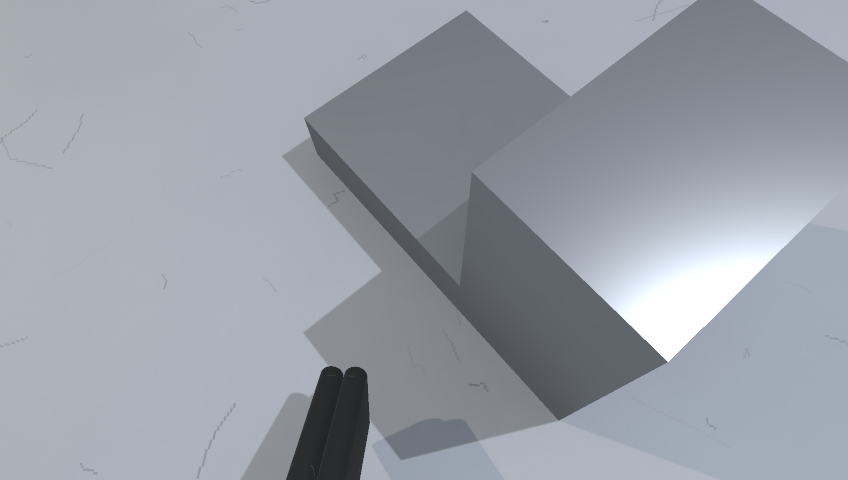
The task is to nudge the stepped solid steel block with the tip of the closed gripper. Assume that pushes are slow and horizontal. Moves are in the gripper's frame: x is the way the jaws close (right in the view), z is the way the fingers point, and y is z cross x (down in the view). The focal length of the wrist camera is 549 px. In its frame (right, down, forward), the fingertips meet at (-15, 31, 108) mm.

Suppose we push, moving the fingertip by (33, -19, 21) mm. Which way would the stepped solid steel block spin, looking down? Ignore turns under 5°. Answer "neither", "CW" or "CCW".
neither
